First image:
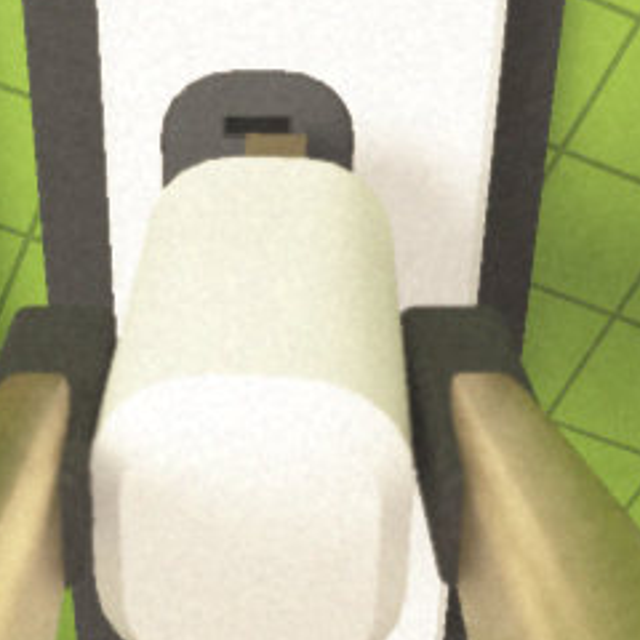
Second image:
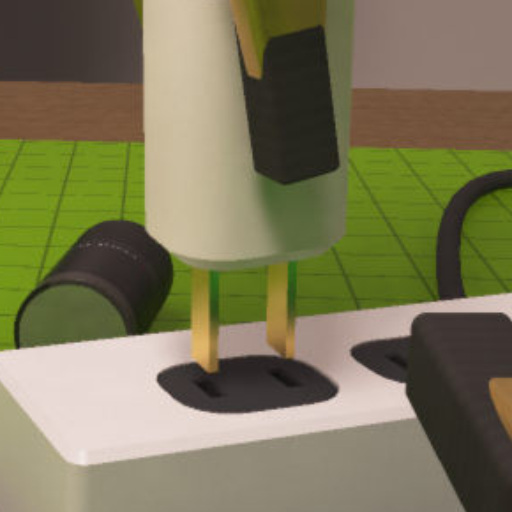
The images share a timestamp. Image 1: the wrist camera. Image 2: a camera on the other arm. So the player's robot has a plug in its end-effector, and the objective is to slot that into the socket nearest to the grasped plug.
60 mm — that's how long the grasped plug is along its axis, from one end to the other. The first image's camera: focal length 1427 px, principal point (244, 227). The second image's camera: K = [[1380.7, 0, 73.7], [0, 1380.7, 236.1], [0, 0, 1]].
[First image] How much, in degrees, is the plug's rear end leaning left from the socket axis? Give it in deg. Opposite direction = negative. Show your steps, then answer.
Tip at (275, 192)
50 mm back along its center line: (255, 474)
If it were straight, that would be at (287, 504)
The difference has a component of 31.5 px left
At about 12.77 px/mm, that's 31.5 / 12.77 = 2.5 mm
Its rear end leans asin(2.5 / 50) = 3° that way, so its tip points right
Answer: 3
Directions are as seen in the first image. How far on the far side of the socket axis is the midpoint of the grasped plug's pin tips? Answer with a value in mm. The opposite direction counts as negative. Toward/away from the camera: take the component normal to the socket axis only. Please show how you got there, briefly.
The first image: tip at (275, 192), socket at (257, 178)
The second image: tip at (242, 359), socket at (247, 382)
Let g be the gap along the axis, d the offset away from the first image's camera, and s the offset to the right in the first image
s ≈ 2.0 mm
In the first image it looks 1.6 mm out along the axis: 0.48 g + 0.88 d - 0.01 s = 1.6
In the second image it looks 3.5 mm out along the axis: 0.93 g + 0.18 d + 0.32 s = 3.5
Solving: g = 3.0 mm, d = 0.2 mm
Answer: 0.2
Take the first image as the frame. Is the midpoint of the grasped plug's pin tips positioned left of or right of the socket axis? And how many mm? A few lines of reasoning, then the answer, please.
Tip at (275, 192), socket at (257, 178)
Gap along the axis ≈ 3.0 mm
Pushed straight in, it lands at (275, 179)
Its miss has a component of 18.2 px right
Scale that way ≈ 9.03 px/mm
Offset = 18.2 / 9.03 = 2.0 mm
Answer: right, 2.0 mm
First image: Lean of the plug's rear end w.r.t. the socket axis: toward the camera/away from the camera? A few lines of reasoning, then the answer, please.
If it were straight, the plug would be seen about 29° from end-on
It's seen about 26° from end-on
Its rear end leans 29 - 26 = 3° toward the camera, so its tip points away from the camera
Answer: toward
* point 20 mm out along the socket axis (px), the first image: (258, 276)
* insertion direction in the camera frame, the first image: [0.00, -0.51, 0.86]
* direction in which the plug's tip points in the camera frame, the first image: [0.05, -0.46, 0.89]
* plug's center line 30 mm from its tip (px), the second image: (245, 170)
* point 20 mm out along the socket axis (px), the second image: (253, 255)
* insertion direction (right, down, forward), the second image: [-0.01, 0.96, 0.27]
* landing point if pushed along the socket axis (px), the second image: (241, 377)
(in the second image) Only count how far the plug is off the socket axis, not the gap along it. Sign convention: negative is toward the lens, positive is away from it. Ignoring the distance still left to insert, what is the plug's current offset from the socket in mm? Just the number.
1.8
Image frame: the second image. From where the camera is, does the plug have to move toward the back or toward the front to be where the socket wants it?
front
